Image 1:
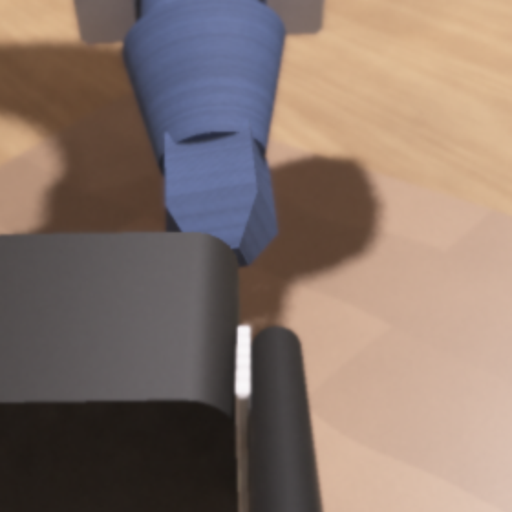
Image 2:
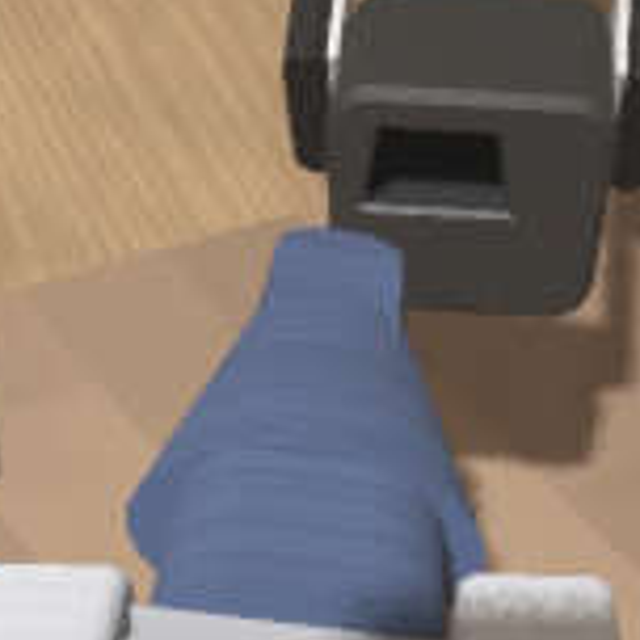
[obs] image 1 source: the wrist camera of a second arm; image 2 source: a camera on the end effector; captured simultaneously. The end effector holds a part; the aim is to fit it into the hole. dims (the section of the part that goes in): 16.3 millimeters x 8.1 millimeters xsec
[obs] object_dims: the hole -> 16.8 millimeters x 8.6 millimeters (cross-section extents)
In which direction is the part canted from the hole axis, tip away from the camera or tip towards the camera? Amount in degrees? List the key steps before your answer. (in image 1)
Tip at (219, 260)
50 mm back along its center line: (204, 53)
If it were straight, that would be at (225, 80)
The difference has a component of 25.7 px towards the camera
At about 5.57 px/mm, that's 25.7 / 5.57 = 4.6 mm
Its rear end leans asin(4.6 / 50) = 5° that way, so its tip points away from the camera
Final answer: away, 5°
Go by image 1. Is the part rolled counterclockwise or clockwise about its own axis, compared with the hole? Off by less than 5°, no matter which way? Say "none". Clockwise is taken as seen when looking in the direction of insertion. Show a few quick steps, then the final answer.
Across its tip, its midline runs from (193, 264) to (246, 256)
Matched to the hole, that would run from (193, 262) to (246, 259)
So it's rolled about 8° clockwise
Final answer: clockwise
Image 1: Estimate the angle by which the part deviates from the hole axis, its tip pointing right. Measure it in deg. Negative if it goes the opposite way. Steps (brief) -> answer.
Tip at (219, 260)
50 mm back along its center line: (204, 53)
If it were straight, that would be at (225, 80)
The difference has a component of 23.6 px left
At about 5.86 px/mm, that's 23.6 / 5.86 = 4.0 mm
Its rear end leans asin(4.0 / 50) = 5° that way, so its tip points right
Final answer: 5
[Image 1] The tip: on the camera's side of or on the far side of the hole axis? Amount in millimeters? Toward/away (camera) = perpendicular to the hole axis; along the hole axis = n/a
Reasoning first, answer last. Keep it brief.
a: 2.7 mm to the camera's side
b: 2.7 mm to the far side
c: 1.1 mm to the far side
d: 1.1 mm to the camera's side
Image 1: tip at (219, 260), hole at (136, 283)
Image 2: tip at (341, 246), hole at (437, 173)
Let g be the gap along the axis, d the offset away from image 1's camera, and s the offset to the right in image 1
s ≈ 10.4 mm
In image 1 it looks 4.7 mm out along the axis: 0.65 g - 0.76 d + 0.06 s = 4.7
In image 2 it looks 8.5 mm out along the axis: 0.45 g + 0.87 d + 0.19 s = 8.5
Solving: g = 9.4 mm, d = 2.7 mm
Final answer: b
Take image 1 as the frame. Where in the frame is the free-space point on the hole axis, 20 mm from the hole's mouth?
(148, 191)
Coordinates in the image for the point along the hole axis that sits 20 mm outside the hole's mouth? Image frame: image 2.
(425, 273)
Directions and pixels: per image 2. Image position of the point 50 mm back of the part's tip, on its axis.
(310, 526)
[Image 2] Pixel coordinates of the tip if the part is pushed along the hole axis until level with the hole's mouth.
(350, 202)
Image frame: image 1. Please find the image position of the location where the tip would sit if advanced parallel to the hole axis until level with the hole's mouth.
(218, 306)
